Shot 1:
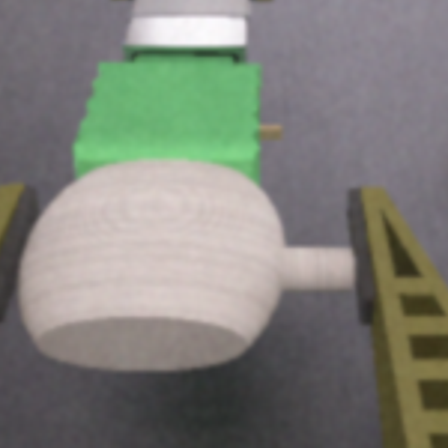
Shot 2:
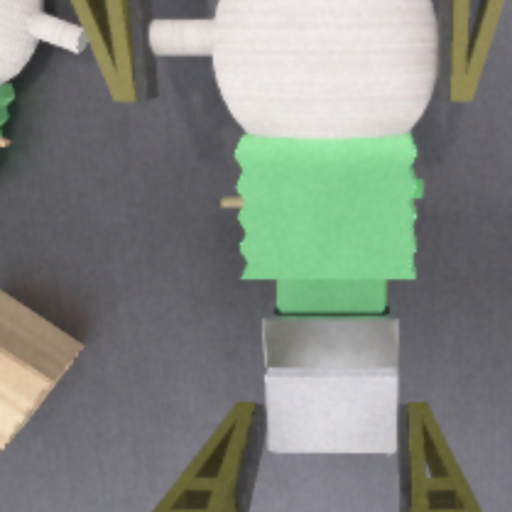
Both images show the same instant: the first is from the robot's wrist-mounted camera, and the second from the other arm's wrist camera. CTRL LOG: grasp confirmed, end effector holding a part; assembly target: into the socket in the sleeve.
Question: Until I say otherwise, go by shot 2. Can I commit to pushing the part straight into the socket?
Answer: Yes. It's lined up and straight, so slide it straight in.
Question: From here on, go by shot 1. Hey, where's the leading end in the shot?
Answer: [184, 62]
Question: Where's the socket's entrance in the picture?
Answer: [185, 60]
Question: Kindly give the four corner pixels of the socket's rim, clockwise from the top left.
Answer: [134, 53], [235, 54], [235, 68], [135, 67]
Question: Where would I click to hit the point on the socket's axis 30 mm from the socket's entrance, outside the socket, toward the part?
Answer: [163, 197]
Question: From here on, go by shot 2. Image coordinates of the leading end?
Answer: [332, 308]
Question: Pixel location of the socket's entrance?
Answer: [331, 309]
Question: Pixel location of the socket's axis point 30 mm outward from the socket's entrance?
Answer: [327, 117]
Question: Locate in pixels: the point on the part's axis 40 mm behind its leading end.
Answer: [326, 45]
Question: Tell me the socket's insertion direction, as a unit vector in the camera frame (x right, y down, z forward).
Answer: [0.00, 0.98, 0.22]
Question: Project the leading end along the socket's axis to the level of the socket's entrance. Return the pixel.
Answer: [332, 309]
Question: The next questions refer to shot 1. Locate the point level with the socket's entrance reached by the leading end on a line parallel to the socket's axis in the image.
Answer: [184, 61]
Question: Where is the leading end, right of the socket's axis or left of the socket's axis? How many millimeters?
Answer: 0 mm
